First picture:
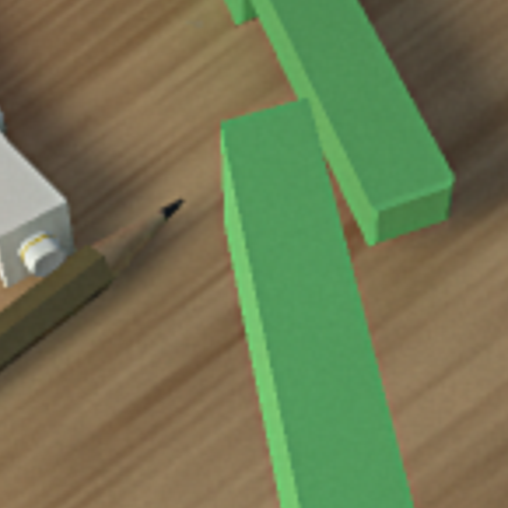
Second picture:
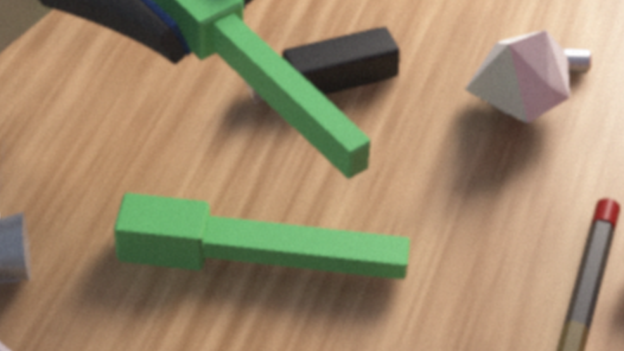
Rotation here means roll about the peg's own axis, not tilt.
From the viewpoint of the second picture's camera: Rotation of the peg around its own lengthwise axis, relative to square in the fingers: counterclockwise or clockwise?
Clockwise
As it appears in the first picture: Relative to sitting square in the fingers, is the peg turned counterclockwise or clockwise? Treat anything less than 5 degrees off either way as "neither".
Counterclockwise
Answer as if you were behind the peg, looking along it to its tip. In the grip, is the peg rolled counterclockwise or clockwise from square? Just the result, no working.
Counterclockwise
